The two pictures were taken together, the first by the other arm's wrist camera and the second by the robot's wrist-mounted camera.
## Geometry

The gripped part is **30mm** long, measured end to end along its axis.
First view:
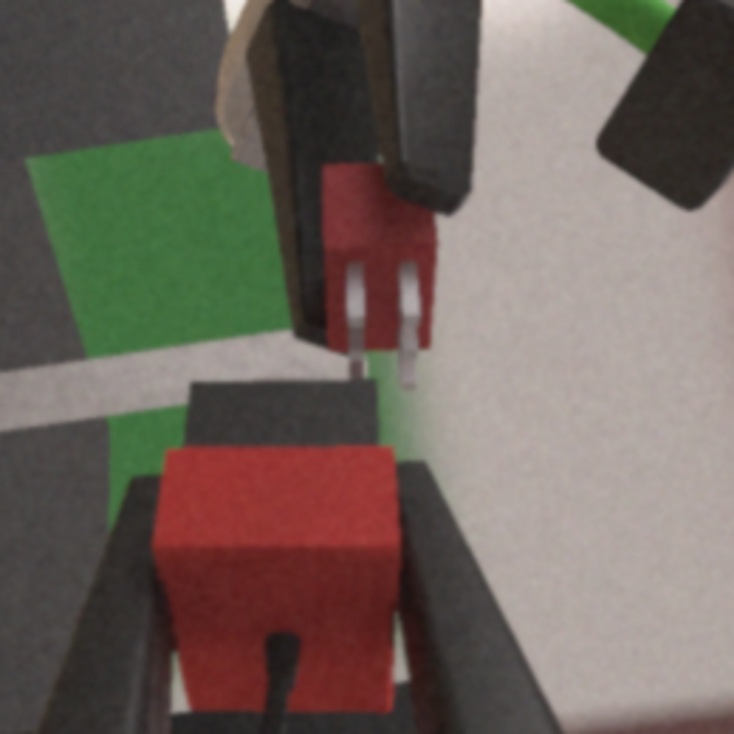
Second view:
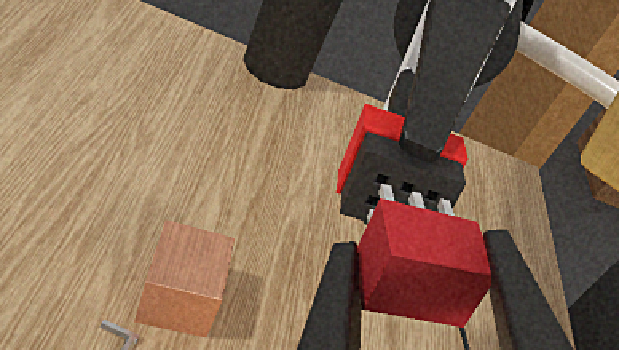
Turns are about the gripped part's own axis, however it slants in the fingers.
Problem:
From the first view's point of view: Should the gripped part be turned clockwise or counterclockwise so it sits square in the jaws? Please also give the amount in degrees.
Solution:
Clockwise, 27°
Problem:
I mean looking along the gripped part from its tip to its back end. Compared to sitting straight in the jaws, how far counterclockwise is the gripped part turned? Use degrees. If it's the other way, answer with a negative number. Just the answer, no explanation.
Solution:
27
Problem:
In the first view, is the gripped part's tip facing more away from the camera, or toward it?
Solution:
Toward
